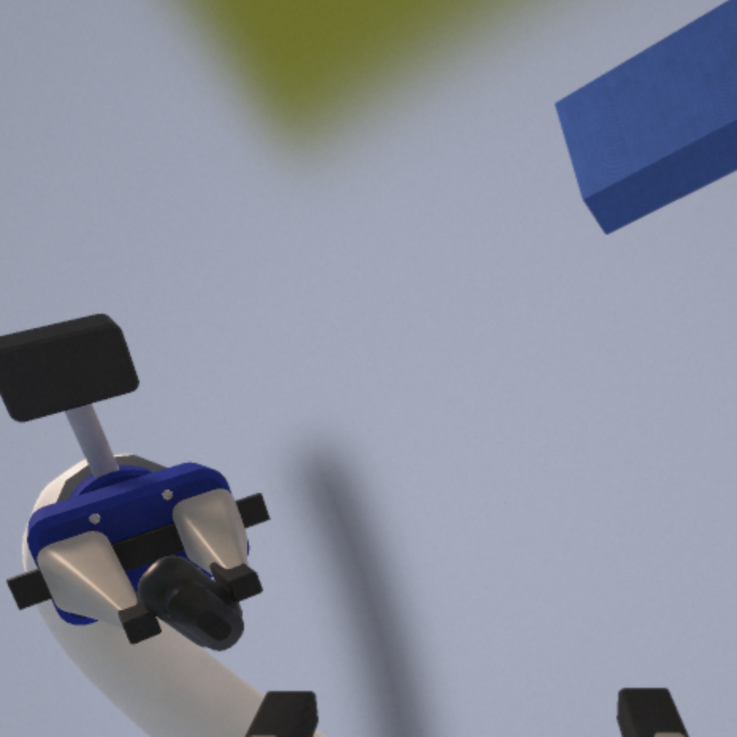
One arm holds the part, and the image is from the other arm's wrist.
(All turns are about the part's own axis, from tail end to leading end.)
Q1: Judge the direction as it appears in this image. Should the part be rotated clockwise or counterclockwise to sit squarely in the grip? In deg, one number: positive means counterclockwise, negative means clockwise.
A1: -28.1

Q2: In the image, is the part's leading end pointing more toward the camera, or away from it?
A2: toward

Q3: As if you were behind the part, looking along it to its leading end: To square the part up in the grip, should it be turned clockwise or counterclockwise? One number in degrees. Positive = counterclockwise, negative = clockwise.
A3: +28.1

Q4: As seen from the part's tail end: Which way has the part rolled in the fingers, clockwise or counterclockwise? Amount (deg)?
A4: clockwise, 28.1 deg
